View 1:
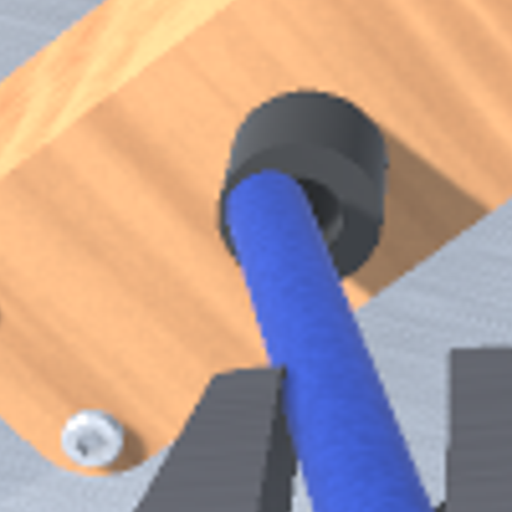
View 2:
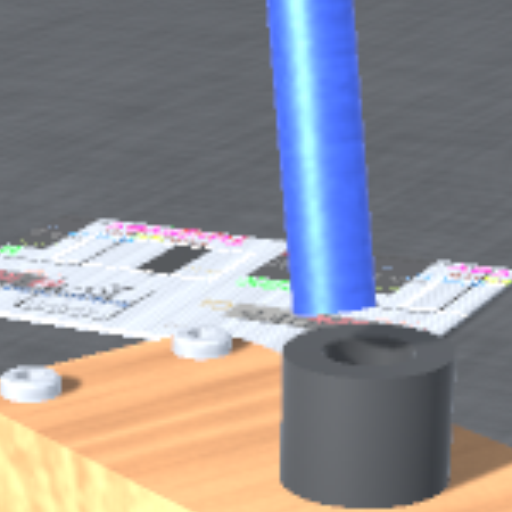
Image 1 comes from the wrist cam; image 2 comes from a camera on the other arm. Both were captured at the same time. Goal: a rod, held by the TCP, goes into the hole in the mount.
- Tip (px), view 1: [267, 209]
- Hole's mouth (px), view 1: [300, 217]
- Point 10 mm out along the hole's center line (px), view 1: [291, 272]
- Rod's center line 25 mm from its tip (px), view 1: [307, 325]
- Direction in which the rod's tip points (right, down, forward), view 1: [-0.30, -0.29, 0.91]
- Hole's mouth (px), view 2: [368, 350]
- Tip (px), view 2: [334, 309]
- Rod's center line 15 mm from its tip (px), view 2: [319, 125]
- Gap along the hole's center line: 4.4 mm
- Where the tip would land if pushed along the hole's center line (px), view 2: [332, 359]
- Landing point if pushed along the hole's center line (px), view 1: [271, 187]

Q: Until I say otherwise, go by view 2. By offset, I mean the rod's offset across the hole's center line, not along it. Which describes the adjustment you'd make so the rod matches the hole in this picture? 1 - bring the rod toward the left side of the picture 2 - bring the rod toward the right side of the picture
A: 2

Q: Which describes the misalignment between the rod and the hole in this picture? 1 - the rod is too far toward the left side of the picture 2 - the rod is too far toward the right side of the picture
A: 1

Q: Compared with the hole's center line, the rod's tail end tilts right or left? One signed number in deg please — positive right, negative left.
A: -6

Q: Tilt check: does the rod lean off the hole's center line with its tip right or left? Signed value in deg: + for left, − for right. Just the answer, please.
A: -6

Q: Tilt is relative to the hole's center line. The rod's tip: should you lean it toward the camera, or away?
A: away

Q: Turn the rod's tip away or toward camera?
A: away

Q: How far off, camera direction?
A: 2.4 mm too close to the camera.

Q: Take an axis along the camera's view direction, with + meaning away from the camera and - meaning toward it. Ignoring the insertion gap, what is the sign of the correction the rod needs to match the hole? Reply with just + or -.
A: +

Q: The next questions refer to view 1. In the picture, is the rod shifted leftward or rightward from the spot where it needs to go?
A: It's shifted leftward.

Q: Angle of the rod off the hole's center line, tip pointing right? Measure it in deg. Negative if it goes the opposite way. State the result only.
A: -11

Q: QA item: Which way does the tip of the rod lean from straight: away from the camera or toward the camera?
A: The tip leans 9° away from the camera.
